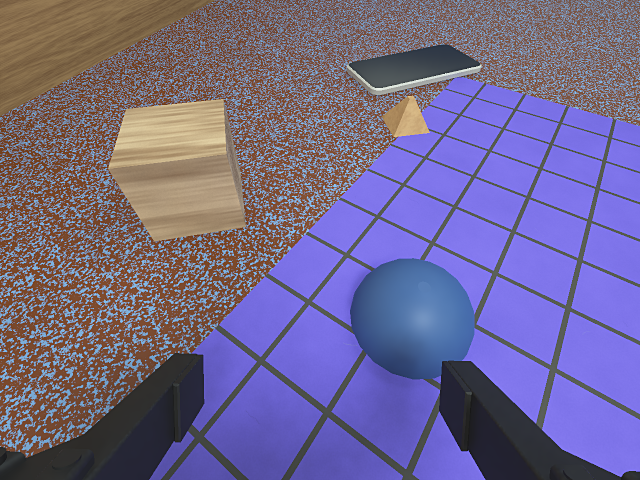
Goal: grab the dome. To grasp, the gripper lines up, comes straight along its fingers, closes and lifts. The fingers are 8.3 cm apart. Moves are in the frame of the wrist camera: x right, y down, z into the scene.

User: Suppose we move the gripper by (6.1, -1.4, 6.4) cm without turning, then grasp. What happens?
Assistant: It's held firmly, and lifts cleanly.

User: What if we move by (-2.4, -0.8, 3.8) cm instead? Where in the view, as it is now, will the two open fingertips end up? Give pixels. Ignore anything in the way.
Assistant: (182, 327) and (358, 331)

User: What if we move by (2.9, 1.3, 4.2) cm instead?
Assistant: (295, 368) and (468, 373)

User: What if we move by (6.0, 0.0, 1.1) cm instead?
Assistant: (368, 366) and (584, 372)

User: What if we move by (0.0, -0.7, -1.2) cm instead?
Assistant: (191, 372) and (453, 380)
